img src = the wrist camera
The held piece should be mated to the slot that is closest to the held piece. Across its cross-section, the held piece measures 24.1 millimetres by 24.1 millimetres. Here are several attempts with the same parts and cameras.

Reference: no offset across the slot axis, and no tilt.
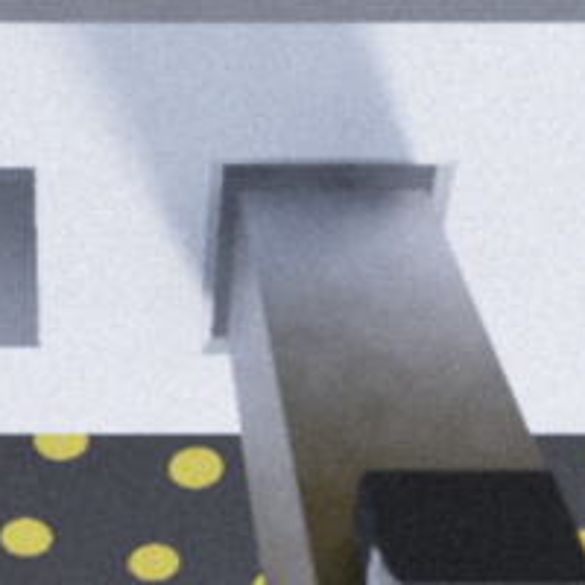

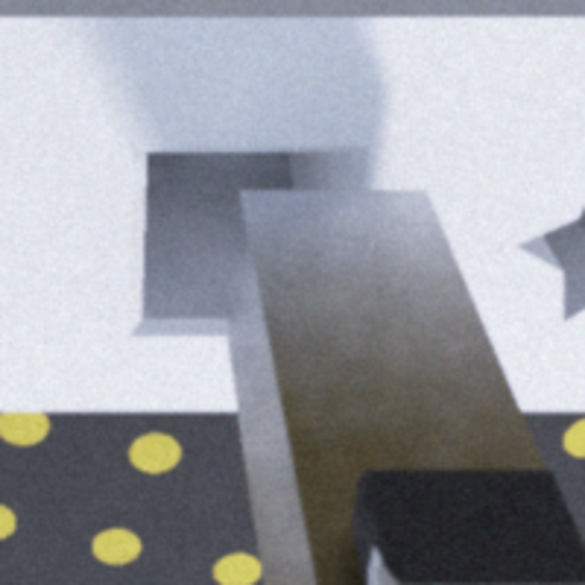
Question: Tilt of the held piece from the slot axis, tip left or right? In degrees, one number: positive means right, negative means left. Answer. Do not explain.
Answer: 0.0
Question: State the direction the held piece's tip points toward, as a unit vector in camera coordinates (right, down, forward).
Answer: [0.00, -0.60, 0.80]
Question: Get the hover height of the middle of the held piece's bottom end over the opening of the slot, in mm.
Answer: 9.9
